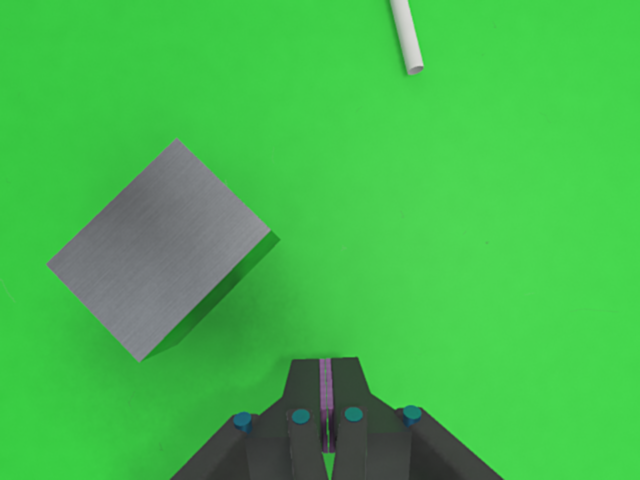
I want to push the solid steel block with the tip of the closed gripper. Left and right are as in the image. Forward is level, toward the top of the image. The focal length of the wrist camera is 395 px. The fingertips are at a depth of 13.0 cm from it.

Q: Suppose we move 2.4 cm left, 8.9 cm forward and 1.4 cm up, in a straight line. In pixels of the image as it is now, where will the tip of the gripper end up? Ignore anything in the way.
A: (251, 101)

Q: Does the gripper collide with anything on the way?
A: Yes.

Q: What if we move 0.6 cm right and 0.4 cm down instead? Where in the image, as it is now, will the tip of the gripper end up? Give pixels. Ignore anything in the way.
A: (343, 377)
